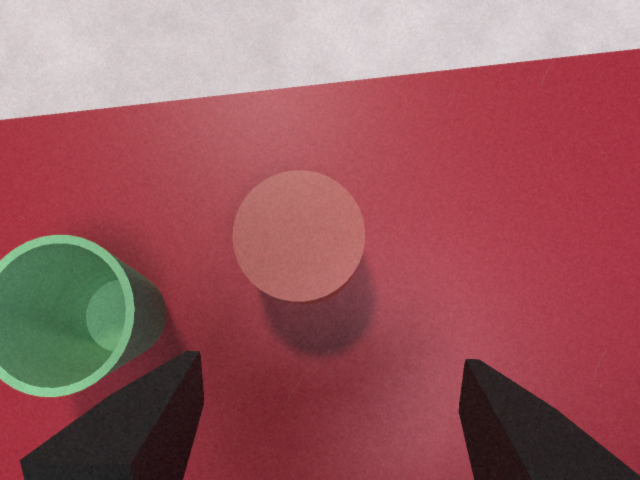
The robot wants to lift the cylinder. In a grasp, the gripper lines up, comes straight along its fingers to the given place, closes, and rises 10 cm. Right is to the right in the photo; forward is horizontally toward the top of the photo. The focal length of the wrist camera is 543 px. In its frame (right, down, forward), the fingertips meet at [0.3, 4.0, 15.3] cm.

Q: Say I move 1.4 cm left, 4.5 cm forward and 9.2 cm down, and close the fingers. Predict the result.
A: It's held firmly, and lifts cleanly.

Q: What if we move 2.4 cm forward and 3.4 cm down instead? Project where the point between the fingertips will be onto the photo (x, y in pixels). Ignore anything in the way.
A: [331, 298]

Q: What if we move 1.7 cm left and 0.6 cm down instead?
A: [274, 378]
